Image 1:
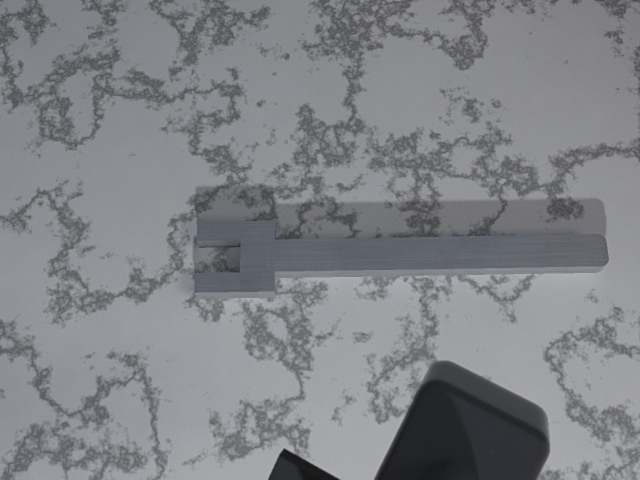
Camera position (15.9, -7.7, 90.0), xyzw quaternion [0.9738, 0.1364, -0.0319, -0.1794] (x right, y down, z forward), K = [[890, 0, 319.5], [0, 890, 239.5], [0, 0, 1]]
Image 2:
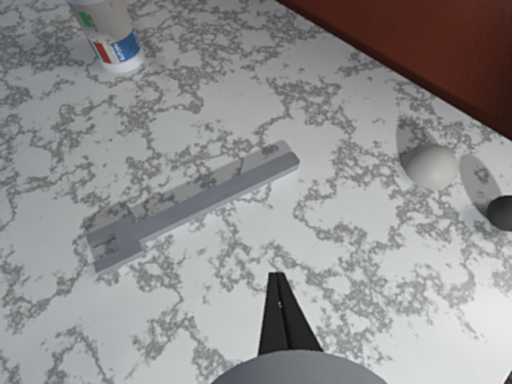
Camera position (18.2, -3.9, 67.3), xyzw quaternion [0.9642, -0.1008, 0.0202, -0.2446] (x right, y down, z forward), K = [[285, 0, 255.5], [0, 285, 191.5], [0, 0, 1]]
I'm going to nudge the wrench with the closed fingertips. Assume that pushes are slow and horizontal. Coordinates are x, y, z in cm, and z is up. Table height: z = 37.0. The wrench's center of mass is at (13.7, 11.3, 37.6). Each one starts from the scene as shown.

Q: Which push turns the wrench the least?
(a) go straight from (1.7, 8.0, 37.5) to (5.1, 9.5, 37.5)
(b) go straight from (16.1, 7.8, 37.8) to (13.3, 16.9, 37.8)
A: (a)
